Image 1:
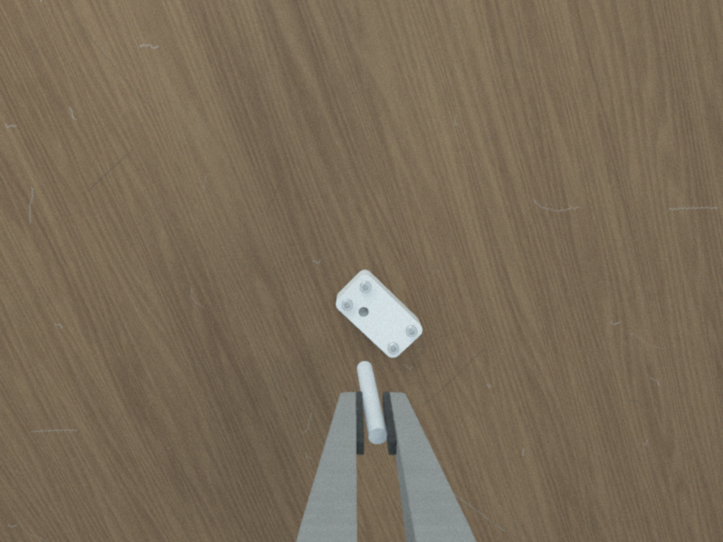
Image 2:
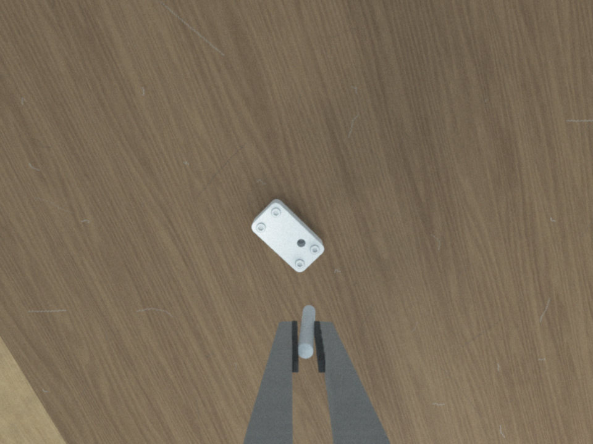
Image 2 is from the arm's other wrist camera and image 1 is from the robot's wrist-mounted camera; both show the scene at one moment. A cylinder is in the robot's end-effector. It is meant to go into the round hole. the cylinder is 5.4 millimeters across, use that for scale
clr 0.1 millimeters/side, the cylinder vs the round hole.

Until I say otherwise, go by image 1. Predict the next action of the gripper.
Tilt the cylinder's tail end 4° to the left and 6° nearer to the camera, pivoting on its leading end. Move the cylinder 0.9 mm to the right and 5.6 mm further from the camera. Then push it straight in.
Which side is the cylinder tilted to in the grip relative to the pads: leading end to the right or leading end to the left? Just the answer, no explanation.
Left
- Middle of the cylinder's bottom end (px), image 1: (364, 367)
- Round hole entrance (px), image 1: (363, 311)
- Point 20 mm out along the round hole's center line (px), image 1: (364, 324)
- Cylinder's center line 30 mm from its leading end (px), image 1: (374, 420)
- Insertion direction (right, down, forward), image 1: [-0.01, -0.22, 0.98]
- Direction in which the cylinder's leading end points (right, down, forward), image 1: [-0.10, -0.32, 0.94]
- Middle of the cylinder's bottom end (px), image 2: (309, 311)
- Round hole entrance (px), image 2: (301, 243)
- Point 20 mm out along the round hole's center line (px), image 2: (302, 252)
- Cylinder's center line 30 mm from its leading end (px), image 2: (306, 341)
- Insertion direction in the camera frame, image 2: [-0.01, -0.24, 0.97]
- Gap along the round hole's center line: 83.3 mm
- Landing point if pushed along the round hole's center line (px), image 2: (303, 251)
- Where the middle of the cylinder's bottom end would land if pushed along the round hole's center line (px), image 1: (361, 301)
